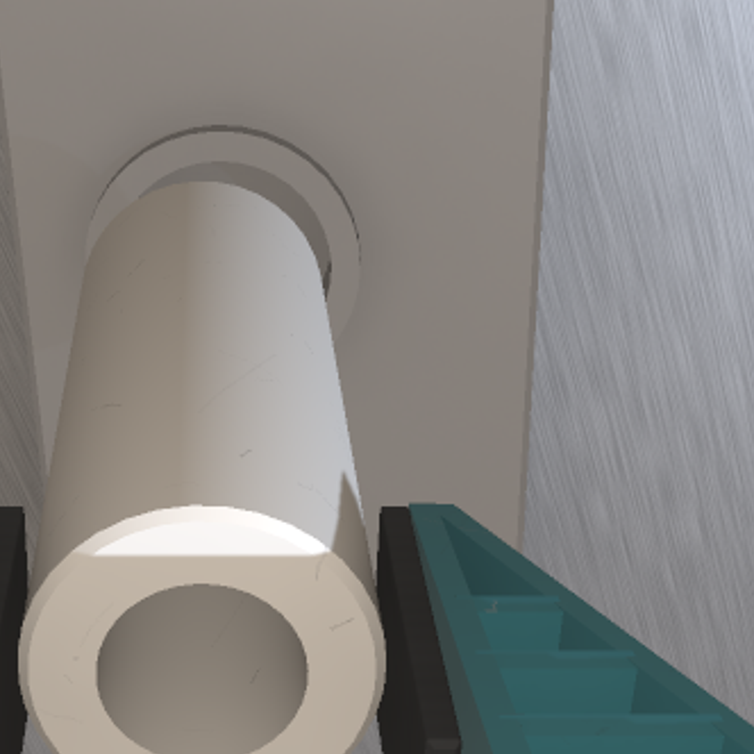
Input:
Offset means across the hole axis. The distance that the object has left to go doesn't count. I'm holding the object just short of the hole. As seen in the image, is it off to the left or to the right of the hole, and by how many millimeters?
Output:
To the left, 2 mm

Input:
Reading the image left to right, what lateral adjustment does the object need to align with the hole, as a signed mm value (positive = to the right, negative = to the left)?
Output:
+2 mm

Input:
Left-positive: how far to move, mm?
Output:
-2 mm

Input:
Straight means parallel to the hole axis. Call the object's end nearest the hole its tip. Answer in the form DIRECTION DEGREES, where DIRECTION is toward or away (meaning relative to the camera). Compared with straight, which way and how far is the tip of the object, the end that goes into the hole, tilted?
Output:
away 3

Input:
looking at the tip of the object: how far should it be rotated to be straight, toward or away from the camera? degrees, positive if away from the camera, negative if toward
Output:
-3°

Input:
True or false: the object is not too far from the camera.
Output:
True

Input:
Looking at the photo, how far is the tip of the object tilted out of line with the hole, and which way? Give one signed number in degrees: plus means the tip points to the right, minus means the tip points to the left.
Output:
-4°

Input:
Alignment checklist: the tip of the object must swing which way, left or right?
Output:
right

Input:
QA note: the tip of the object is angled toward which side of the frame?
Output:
Left
